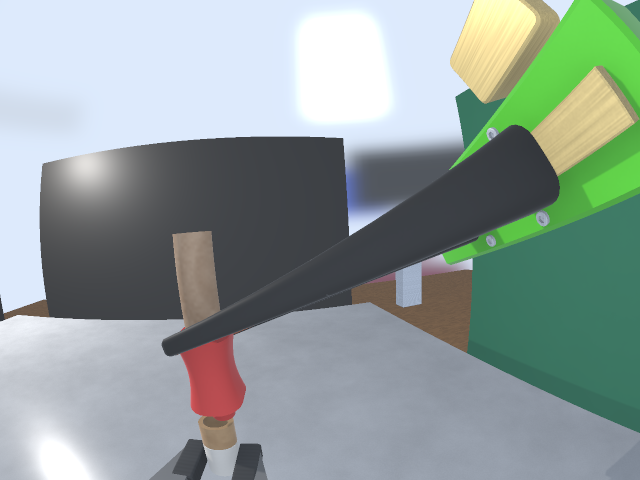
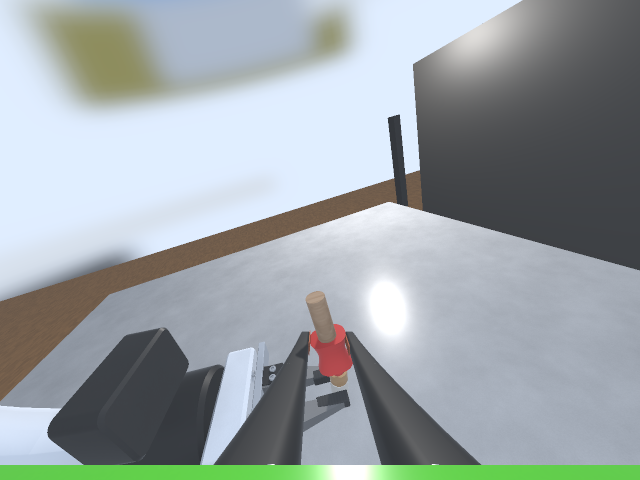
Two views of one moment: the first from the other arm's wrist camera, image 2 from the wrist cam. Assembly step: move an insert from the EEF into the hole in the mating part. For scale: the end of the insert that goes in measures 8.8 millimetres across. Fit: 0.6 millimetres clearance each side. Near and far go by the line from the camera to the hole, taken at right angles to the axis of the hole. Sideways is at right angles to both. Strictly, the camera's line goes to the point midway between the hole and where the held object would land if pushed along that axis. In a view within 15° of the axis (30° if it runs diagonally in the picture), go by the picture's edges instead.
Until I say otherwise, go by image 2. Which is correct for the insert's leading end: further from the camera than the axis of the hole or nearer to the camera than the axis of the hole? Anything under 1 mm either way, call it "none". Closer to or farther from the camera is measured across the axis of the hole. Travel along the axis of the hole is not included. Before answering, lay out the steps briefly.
Image 2: leading end at (338, 371), hole at (337, 369)
Image 1: leading end at (224, 414), hole at (215, 420)
Let g be the gap along the axis, d the offset away from image 2's camera, and s the offset to the right in image 2
s ≈ 0.2 mm
In image 2 it looks -0.9 mm out along the axis: 0.62 g + 0.79 d = -0.9
In image 1 it looks 3.5 mm across the axis (right is positive): -0.89 d + 0.45 s = 3.5
Solving: g = 3.4 mm, d = -3.8 mm
Answer: Nearer

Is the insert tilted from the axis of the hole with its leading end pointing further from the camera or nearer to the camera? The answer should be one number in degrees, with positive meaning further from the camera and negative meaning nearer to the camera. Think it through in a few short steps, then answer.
Leading end at (338, 371)
50 mm back along its center line: (321, 317)
If it were straight, that would be at (331, 316)
The difference has a component of 1.5 px further from the camera
At about 1.06 px/mm, that's 1.5 / 1.06 = 1.4 mm
Its back end leans asin(1.4 / 50) = 2° that way, so its leading end points nearer to the camera
Answer: -2

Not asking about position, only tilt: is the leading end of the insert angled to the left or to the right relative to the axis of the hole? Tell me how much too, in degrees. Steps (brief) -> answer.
Leading end at (338, 371)
50 mm back along its center line: (321, 317)
If it were straight, that would be at (331, 316)
The difference has a component of 10.7 px to the left
At about 1.55 px/mm, that's 10.7 / 1.55 = 6.9 mm
Its back end leans asin(6.9 / 50) = 8° that way, so its leading end points to the right
Answer: Right, 8°
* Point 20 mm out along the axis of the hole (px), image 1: (207, 373)
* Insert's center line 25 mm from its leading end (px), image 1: (209, 355)
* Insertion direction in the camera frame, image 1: [0.04, 1.00, -0.09]
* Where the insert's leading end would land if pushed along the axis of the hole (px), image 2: (338, 374)
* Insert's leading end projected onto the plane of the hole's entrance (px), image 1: (225, 421)

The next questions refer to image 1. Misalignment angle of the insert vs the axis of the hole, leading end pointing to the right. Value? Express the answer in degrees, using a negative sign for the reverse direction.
5

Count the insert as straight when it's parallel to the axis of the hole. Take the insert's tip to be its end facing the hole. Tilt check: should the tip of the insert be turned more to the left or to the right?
left

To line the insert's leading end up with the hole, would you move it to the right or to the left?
Left

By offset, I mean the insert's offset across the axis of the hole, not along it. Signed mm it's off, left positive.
-3.6 mm

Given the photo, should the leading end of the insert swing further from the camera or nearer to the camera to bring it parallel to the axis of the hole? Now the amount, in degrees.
Nearer, 6°

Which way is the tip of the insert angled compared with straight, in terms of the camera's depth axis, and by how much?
Away from the camera, 6°
